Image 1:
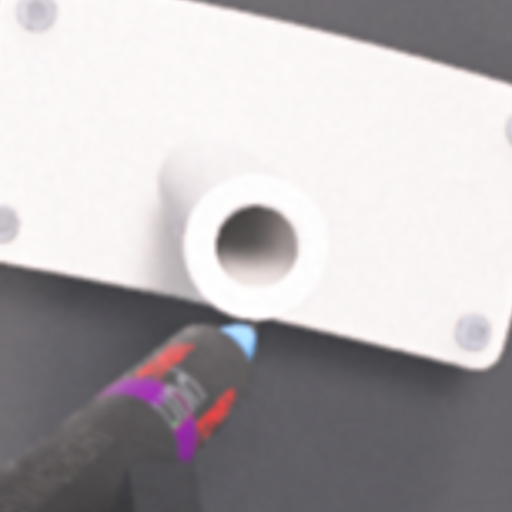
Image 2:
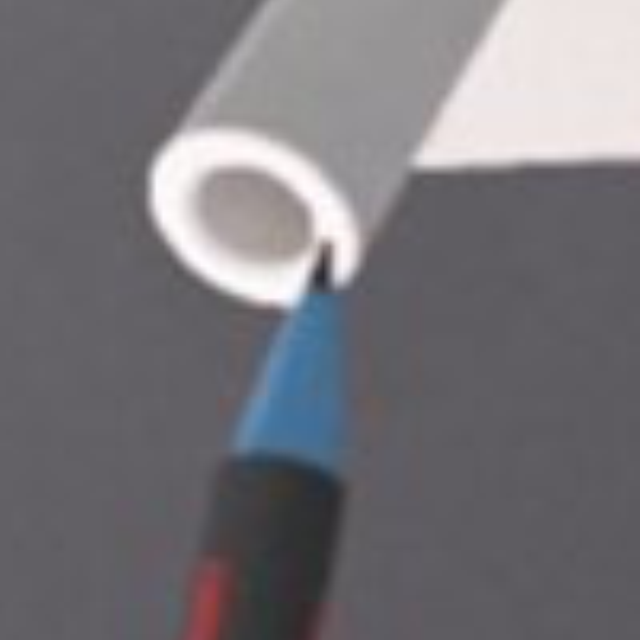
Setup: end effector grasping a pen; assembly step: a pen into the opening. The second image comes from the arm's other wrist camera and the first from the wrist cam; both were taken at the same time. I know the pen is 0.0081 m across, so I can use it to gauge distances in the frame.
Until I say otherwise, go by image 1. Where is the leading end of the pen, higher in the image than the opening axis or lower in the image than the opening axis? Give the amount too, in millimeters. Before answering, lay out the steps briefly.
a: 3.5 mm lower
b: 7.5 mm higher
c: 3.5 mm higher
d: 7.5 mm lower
Leading end at (252, 328), opening at (258, 248)
Gap along the axis ≈ 3.3 mm
Pushed straight in, it lands at (248, 321)
Its miss has a component of 72.9 px down in the image
Scale that way ≈ 9.77 px/mm
Offset = 72.9 / 9.77 = 7.5 mm
Answer: d
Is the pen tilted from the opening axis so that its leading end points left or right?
right
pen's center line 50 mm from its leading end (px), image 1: (70, 499)
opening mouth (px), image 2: (251, 222)
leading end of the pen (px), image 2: (328, 239)
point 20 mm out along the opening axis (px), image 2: (126, 424)
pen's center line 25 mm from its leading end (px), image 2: (257, 597)
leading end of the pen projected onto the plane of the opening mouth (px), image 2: (347, 207)
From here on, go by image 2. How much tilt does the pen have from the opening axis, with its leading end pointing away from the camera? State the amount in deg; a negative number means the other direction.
-11
